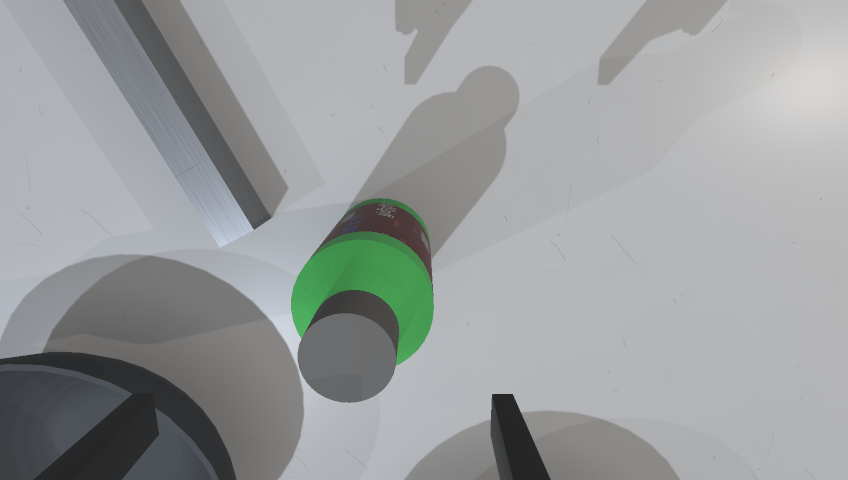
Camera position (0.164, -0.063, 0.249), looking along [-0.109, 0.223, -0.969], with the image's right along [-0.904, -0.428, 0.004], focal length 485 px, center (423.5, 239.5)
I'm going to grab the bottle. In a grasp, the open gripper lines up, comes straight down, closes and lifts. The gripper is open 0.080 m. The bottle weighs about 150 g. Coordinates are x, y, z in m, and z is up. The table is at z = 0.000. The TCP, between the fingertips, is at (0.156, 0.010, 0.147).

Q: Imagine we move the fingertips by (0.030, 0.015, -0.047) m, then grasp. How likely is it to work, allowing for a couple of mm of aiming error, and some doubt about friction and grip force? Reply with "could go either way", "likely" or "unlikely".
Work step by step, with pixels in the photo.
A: Open fingertips: (129, 331) and (370, 331)
Their height above the table: 0.100 m
Way in: a finger hits the bottle at (362, 385).
Answer: unlikely

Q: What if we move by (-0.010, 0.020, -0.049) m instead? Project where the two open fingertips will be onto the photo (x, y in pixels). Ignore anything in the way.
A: (242, 387) and (471, 387)

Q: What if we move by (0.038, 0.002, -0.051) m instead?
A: (126, 286) and (366, 286)

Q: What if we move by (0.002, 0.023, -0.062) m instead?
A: (219, 362) and (433, 362)

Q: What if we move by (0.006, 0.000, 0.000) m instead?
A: (130, 406) and (467, 406)

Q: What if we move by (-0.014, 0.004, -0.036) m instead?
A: (256, 371) and (509, 371)

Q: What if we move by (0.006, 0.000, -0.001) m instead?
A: (132, 402) and (466, 402)
